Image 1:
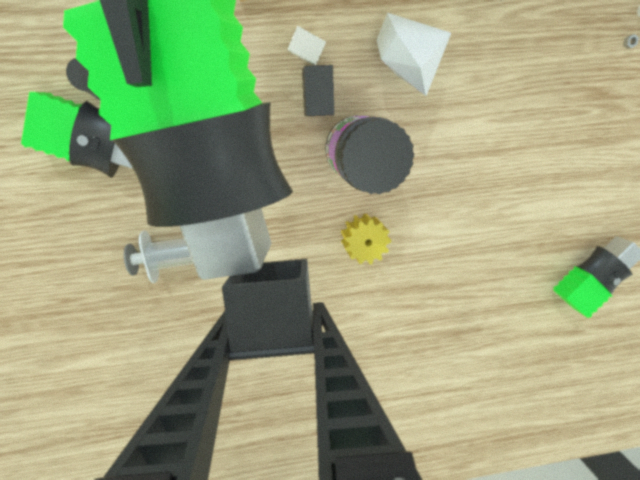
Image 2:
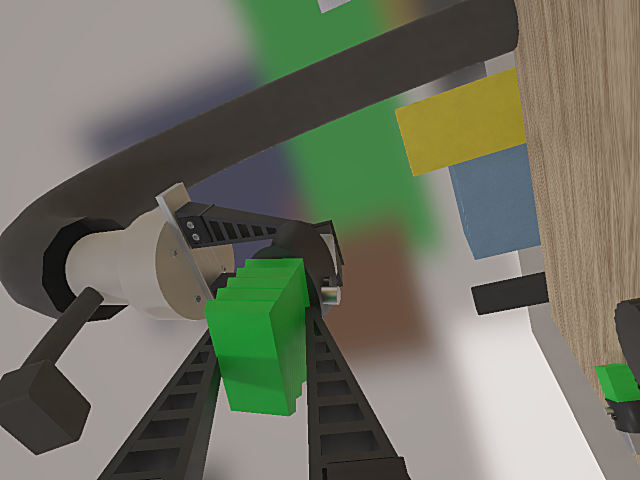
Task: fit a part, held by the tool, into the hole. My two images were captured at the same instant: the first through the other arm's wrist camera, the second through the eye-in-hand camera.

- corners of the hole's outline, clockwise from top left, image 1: (241, 265), (302, 260), (300, 278), (229, 284)
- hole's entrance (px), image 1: (268, 271)
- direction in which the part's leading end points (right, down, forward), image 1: [0.21, 0.90, 0.39]

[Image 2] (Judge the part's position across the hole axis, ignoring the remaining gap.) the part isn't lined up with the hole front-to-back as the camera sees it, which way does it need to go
back, away from the camera

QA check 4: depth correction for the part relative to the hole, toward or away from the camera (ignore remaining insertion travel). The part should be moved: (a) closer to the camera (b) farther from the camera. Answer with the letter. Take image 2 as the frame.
b

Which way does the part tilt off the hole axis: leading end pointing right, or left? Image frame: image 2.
right
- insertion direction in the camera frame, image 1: [0.08, 0.97, 0.21]

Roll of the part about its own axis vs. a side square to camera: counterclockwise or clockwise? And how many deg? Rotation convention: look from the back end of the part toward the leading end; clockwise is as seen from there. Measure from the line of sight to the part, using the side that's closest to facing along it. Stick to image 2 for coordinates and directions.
counterclockwise, 35°
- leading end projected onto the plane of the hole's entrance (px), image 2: (314, 250)
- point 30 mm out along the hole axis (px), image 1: (258, 185)
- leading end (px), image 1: (237, 261)
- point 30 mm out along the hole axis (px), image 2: (309, 306)

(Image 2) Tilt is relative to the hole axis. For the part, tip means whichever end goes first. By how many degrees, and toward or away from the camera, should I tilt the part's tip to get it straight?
4 degrees, toward the camera.

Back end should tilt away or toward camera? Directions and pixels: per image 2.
away
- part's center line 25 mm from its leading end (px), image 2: (300, 277)
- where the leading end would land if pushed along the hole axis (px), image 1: (239, 270)

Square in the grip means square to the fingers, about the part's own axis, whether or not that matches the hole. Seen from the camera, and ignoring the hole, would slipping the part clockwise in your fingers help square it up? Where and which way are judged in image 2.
Yes
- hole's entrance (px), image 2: (311, 271)
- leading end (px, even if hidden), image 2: (314, 254)
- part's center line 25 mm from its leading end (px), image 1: (216, 195)

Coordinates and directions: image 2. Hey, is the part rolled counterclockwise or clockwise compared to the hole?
clockwise

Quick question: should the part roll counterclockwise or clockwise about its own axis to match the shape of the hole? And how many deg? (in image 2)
counterclockwise, 7°

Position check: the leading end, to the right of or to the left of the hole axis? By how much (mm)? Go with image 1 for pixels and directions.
left, 10.2 mm
